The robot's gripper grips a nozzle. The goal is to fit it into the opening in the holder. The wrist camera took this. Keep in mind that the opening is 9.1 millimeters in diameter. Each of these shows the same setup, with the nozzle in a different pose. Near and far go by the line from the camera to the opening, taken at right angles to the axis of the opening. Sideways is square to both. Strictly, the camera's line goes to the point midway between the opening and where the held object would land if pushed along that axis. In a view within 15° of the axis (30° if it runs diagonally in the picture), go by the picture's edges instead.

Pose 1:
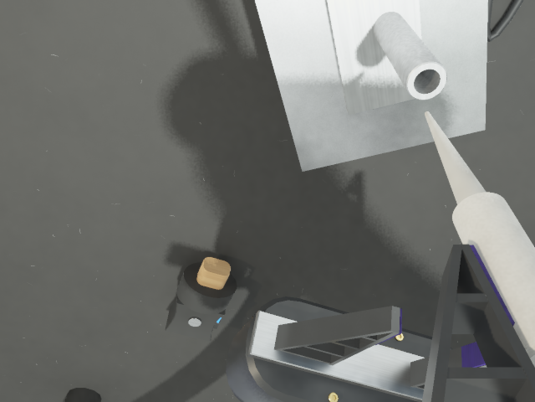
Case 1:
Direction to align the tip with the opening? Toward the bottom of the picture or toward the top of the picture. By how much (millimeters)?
Up, 7.4 mm
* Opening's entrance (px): (427, 81)
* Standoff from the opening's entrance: 9.6 mm

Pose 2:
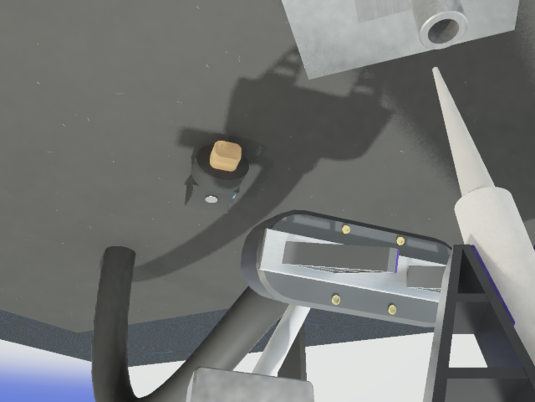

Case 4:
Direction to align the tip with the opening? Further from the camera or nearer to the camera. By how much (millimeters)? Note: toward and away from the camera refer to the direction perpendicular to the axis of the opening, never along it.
Nearer, 7.6 mm
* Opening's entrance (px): (443, 31)
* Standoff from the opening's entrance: 6.3 mm

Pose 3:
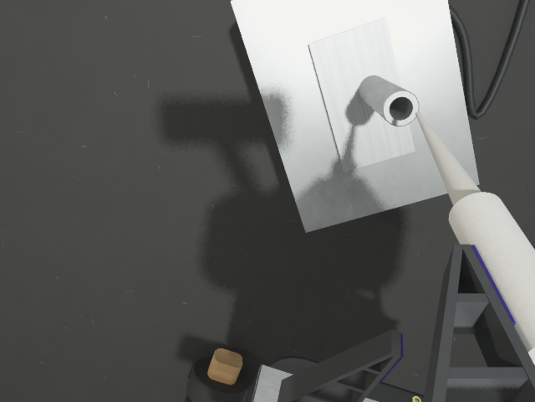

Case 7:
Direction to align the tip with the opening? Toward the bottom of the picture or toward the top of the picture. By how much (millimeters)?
Down, 1.7 mm
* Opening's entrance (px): (401, 108)
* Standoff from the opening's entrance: 21.2 mm

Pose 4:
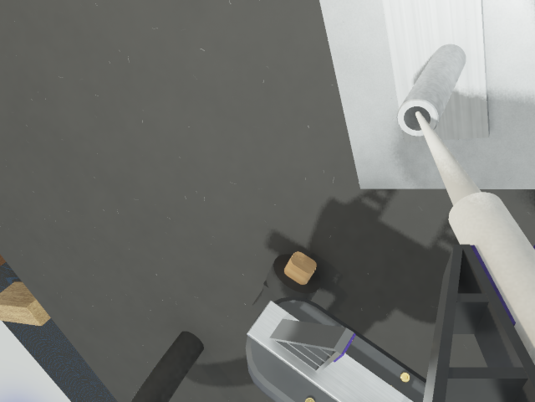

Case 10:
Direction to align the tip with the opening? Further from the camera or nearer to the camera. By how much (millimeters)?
Further, 2.1 mm
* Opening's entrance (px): (417, 118)
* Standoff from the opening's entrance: 0.5 mm

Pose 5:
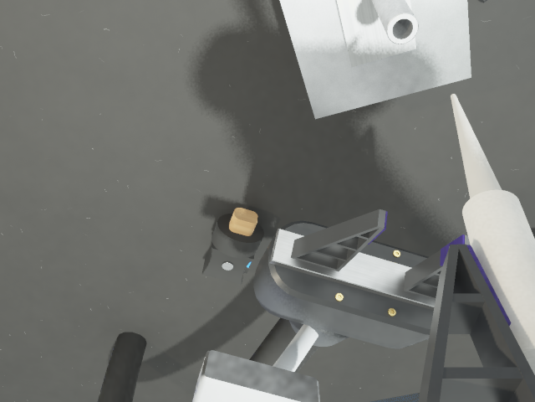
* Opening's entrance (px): (402, 29)
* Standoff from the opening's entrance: 68.4 mm

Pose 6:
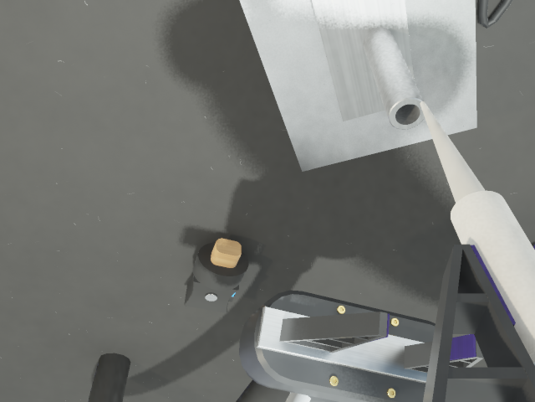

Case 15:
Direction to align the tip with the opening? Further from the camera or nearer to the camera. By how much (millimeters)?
Further, 10.5 mm
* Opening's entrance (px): (407, 114)
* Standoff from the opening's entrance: 11.7 mm

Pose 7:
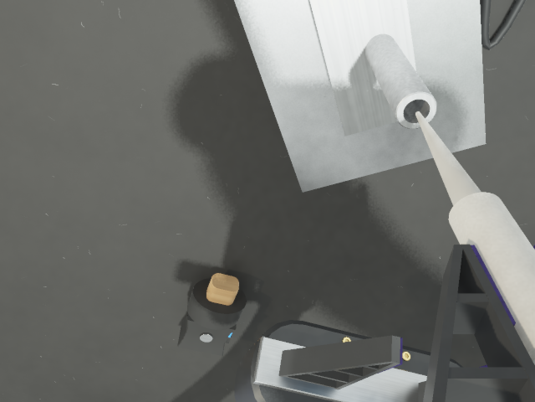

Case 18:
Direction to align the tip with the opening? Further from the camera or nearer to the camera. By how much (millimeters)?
0.0 mm
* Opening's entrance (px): (416, 111)
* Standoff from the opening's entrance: 1.7 mm

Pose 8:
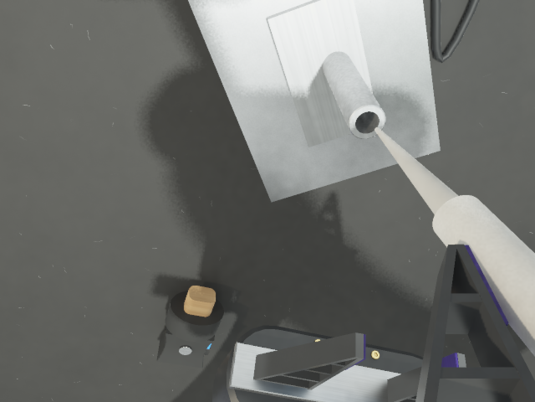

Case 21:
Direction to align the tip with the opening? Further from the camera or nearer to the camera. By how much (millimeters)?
Further, 3.1 mm
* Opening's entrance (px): (367, 122)
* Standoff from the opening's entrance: 12.5 mm
